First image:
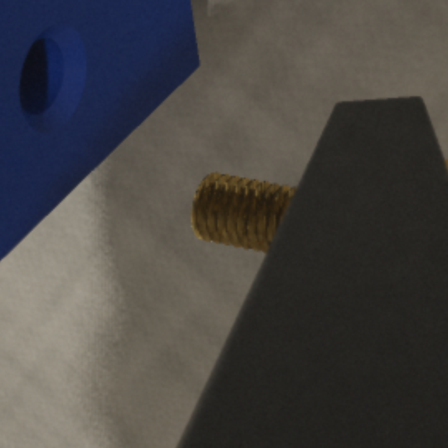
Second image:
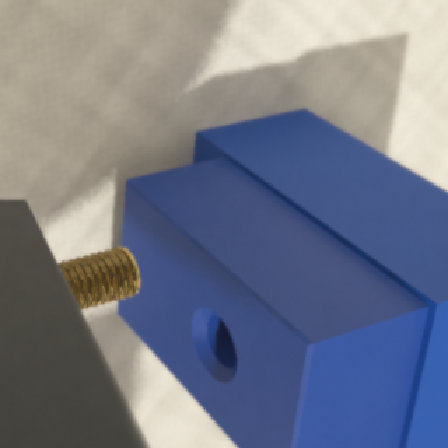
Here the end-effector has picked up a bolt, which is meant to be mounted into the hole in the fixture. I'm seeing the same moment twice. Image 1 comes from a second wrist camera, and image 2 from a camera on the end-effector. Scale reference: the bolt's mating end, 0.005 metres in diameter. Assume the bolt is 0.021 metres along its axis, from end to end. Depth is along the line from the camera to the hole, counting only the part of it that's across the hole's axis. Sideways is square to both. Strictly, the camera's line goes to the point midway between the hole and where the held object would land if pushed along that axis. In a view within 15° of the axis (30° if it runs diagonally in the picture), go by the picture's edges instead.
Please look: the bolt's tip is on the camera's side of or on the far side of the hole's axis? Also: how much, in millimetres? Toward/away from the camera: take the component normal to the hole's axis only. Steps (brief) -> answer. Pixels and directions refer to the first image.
The first image: tip at (207, 205), hole at (54, 78)
The second image: tip at (127, 270), hole at (213, 344)
Let g be the gap along the axis, d the offset away from the first image's camera, and s the offset downward in the first image
s ≈ 6.9 mm
In the first image it looks 12.4 mm out along the axis: 0.82 g + 0.58 d - 0.03 s = 12.4
In the second image it looks -8.8 mm across the axis (down is positive): -0.99 d - 0.12 s = -8.8
Solving: g = 9.7 mm, d = 8.1 mm
Answer: Far side, 8.1 mm

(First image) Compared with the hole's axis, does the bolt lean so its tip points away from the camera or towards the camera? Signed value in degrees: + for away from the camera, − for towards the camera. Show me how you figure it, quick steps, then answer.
If it were straight, the bolt would be seen about 62° from end-on
It's seen about 62° from end-on
Its rear end leans 62 - 62 = 0°
Answer: 0
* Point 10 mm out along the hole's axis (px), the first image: (175, 97)
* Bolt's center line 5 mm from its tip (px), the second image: (82, 282)
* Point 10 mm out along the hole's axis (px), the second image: (130, 370)
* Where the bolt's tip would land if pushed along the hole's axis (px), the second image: (210, 248)
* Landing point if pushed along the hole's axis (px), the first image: (95, 183)

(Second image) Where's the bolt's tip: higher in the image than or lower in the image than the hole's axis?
Higher

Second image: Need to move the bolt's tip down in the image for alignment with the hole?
Yes
